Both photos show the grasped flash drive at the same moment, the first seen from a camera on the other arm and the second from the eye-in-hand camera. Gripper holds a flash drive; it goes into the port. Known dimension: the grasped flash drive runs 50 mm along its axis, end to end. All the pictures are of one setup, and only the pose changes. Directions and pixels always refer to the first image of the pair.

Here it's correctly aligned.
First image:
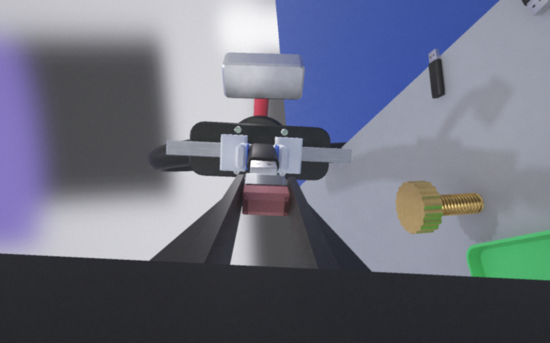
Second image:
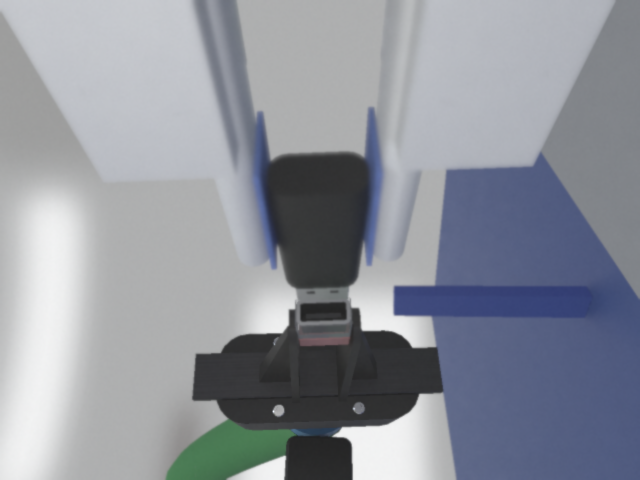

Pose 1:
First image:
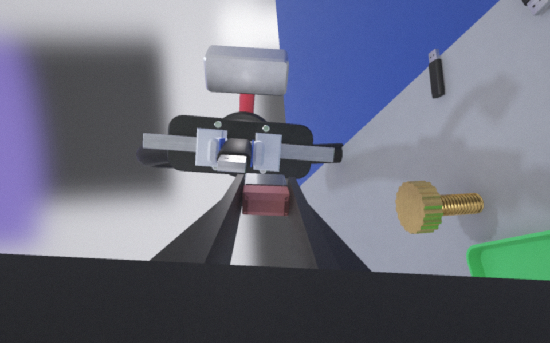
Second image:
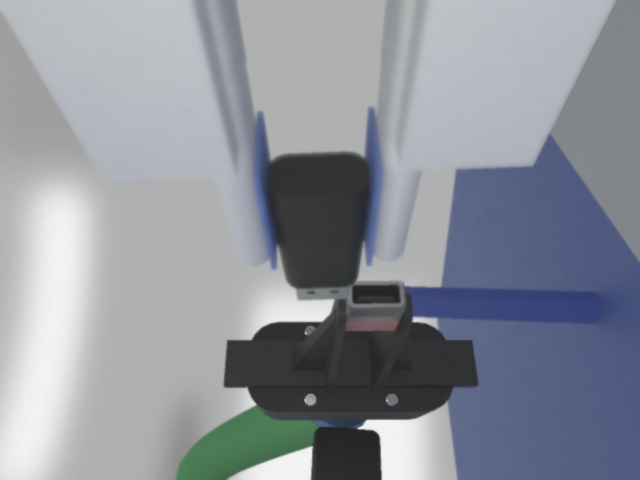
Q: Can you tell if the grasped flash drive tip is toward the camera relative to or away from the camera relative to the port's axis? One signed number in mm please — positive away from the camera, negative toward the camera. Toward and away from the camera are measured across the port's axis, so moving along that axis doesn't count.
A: -2
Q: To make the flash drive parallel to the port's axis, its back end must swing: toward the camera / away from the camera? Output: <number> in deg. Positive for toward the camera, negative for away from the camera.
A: 0
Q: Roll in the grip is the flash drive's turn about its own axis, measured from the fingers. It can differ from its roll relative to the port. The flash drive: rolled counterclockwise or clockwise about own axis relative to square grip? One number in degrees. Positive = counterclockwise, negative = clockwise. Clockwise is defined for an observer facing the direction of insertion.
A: 0
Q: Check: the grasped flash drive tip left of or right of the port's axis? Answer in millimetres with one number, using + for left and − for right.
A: 14
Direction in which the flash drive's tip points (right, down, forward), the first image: [0.05, 0.27, -0.96]

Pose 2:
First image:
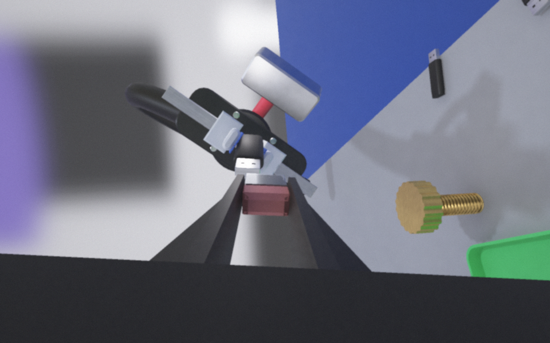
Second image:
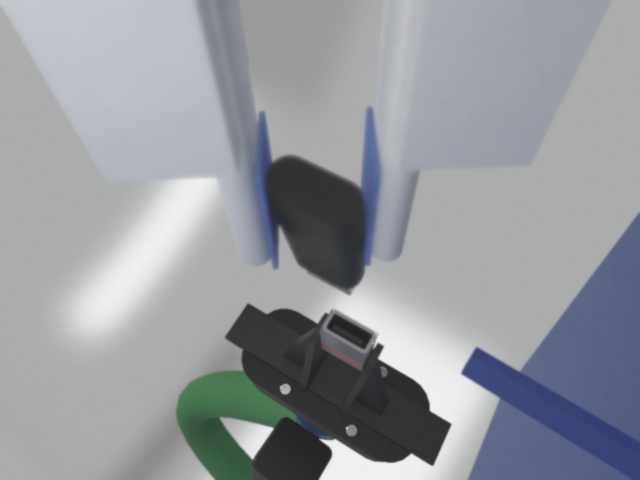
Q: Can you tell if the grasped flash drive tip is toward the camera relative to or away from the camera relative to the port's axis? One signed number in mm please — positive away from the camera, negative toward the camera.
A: 3
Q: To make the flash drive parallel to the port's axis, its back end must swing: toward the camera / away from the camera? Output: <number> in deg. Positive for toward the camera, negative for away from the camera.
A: -8
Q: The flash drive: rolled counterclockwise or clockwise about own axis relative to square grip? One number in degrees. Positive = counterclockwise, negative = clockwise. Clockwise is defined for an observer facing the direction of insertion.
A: -31
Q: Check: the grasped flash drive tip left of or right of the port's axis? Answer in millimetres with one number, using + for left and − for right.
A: 7
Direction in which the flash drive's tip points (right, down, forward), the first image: [0.04, 0.40, -0.92]
